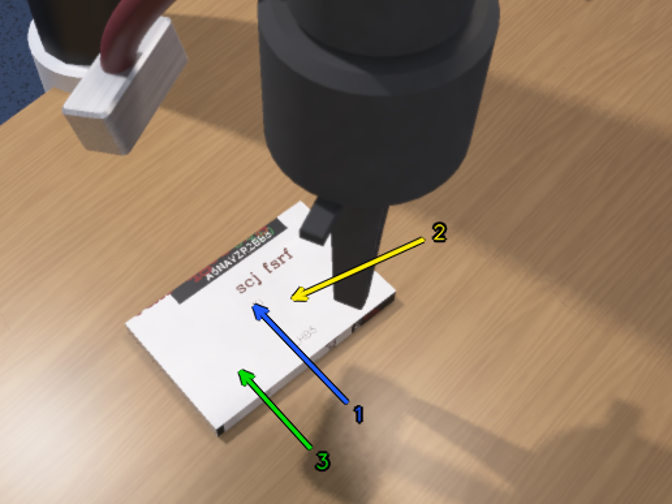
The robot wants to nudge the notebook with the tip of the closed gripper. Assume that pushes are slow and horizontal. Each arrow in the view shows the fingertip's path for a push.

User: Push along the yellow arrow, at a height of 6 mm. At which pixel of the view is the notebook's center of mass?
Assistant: [261, 311]

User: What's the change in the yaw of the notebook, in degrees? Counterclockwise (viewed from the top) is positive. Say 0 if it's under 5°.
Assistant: 0
